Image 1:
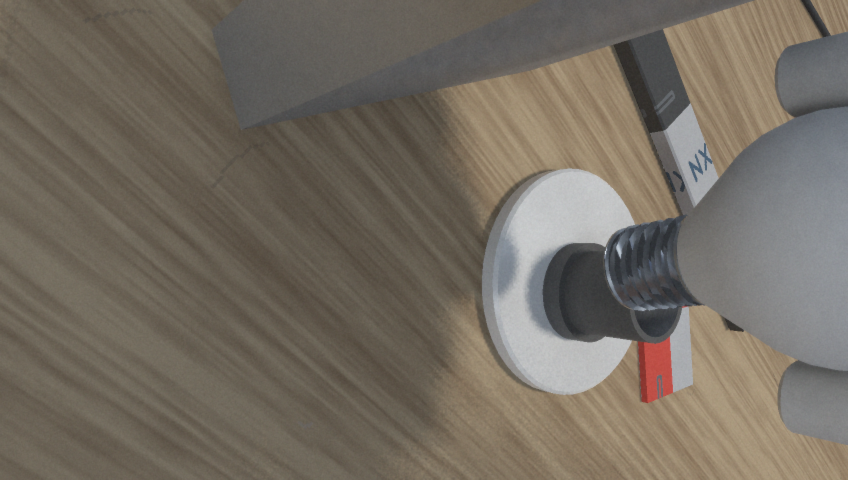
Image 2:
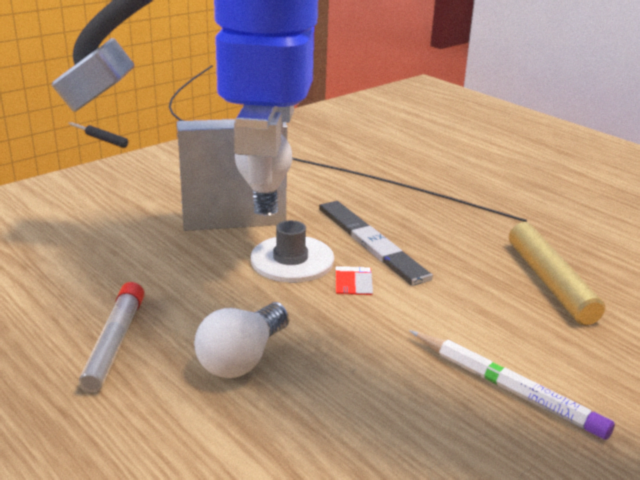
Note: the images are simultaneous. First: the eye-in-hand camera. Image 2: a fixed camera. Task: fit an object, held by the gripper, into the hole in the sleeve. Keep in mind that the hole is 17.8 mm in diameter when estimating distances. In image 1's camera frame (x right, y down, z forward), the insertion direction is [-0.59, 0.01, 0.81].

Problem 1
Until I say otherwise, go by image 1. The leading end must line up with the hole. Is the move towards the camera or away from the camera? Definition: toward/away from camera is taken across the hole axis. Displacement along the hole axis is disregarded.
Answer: Away
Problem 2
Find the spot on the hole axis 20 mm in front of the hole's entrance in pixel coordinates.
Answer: (747, 304)
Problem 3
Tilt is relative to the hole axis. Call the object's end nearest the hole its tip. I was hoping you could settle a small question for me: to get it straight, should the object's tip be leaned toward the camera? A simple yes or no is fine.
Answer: Yes
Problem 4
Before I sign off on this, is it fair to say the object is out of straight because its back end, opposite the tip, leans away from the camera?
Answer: No
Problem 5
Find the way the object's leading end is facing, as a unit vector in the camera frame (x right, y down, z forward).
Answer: [-0.53, 0.15, 0.84]
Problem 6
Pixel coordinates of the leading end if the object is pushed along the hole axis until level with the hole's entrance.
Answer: (604, 267)
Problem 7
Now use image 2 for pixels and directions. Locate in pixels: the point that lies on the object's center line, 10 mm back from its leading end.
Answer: (265, 198)
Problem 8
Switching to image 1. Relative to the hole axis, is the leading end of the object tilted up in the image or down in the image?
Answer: Down
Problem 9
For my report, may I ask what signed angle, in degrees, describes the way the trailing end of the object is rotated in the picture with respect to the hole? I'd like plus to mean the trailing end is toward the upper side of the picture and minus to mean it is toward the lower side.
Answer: +8°
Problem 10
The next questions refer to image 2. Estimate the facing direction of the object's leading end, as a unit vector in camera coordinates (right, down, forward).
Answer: [0.02, 0.94, 0.35]
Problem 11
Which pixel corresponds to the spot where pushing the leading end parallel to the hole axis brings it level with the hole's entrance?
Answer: (266, 220)
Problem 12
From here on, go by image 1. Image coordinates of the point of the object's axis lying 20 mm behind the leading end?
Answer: (723, 255)
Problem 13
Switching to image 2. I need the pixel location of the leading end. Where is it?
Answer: (266, 212)
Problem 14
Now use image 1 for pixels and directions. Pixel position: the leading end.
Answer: (630, 268)
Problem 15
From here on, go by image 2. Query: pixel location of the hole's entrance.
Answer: (291, 227)
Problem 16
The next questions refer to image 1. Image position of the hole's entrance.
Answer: (657, 297)
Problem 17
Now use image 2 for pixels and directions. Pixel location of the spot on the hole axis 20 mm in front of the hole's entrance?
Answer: (291, 200)
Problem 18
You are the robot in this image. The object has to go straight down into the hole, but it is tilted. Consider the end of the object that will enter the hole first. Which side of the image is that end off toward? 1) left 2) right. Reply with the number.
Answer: 2
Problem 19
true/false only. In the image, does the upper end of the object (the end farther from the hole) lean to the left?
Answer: true
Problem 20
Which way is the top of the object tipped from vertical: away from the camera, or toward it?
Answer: away
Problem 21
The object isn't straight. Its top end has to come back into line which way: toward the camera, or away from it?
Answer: toward
